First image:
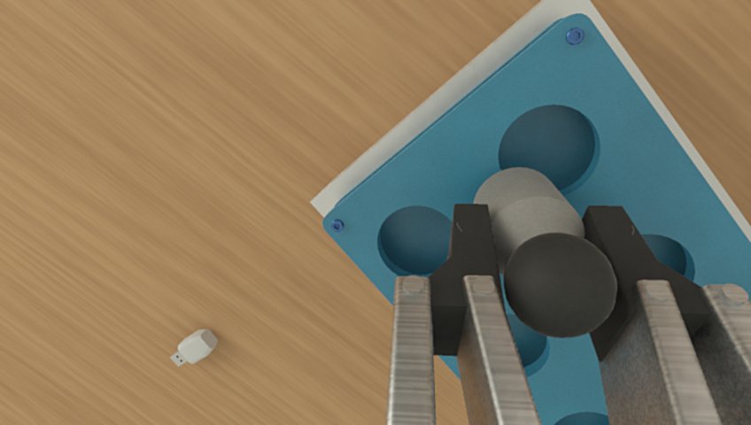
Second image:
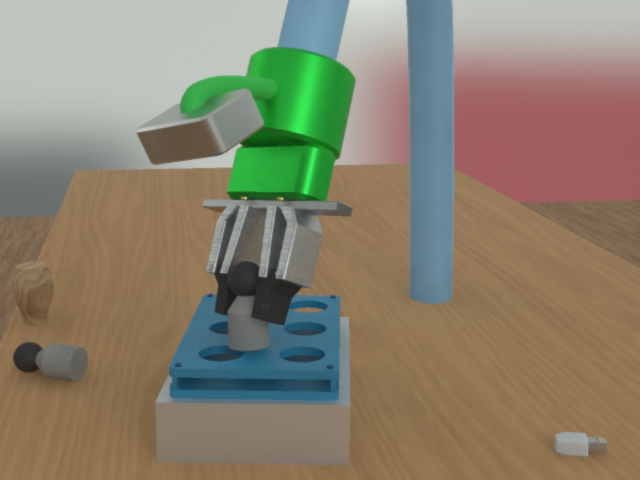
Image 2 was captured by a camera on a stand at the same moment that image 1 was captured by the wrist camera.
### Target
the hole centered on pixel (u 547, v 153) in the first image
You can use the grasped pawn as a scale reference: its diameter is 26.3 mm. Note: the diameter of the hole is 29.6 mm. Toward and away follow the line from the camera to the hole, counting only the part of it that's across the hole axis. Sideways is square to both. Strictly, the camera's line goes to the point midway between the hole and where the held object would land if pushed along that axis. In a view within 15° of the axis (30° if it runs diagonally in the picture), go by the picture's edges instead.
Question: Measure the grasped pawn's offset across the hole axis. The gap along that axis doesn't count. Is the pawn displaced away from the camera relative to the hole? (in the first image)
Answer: Yes

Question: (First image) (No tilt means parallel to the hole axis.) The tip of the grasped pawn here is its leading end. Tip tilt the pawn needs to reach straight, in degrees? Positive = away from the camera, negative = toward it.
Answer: +7.2°

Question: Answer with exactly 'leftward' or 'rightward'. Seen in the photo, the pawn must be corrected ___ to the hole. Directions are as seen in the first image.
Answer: rightward

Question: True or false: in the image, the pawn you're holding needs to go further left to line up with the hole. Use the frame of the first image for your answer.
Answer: False
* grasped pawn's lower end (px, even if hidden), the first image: (514, 205)
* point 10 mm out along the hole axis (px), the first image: (554, 161)
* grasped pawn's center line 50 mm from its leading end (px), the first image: (565, 299)
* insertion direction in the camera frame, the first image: [0.20, -0.35, 0.92]
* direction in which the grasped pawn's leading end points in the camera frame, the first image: [0.07, -0.42, 0.91]
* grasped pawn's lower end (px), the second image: (249, 347)
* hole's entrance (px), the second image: (221, 353)
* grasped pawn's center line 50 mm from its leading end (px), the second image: (246, 270)
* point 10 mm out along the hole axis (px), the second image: (221, 338)
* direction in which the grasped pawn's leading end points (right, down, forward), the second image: [0.04, 0.99, 0.10]
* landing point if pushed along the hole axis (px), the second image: (249, 349)
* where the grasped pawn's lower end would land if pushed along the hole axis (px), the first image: (513, 203)

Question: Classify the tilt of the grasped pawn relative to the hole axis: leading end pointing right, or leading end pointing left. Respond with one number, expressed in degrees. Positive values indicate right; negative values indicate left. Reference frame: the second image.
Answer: 1.7
